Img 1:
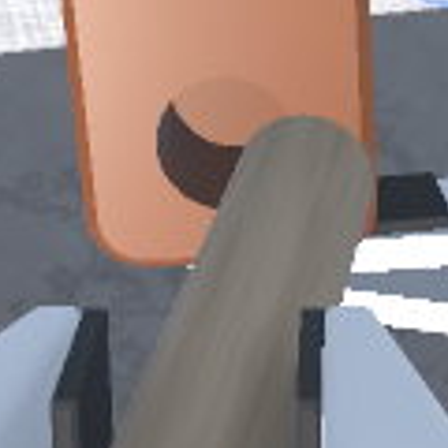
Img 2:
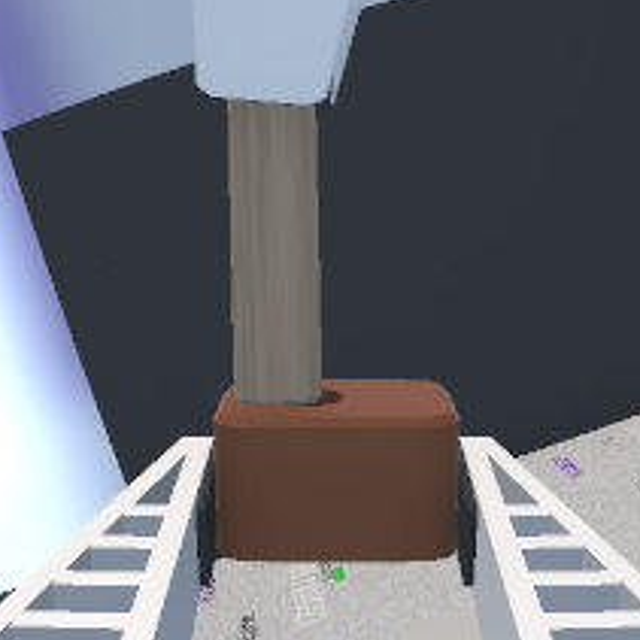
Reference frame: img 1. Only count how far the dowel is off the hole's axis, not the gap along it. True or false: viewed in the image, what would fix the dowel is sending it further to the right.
False

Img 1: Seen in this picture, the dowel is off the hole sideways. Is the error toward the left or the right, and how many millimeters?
Toward the right, 7 mm

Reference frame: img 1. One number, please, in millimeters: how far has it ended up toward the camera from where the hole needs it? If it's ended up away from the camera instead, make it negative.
-2 mm

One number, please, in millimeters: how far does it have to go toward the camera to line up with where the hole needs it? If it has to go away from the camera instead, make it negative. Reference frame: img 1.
+2 mm

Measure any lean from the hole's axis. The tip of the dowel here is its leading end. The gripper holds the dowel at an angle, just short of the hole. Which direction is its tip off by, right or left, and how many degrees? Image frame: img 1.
Right, 7 degrees

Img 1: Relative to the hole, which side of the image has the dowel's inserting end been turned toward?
Right

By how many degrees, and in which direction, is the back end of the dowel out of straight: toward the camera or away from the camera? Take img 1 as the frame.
2°, away from the camera

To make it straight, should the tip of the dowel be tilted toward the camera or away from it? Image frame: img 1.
The tip should be tilted 2° away from the camera.
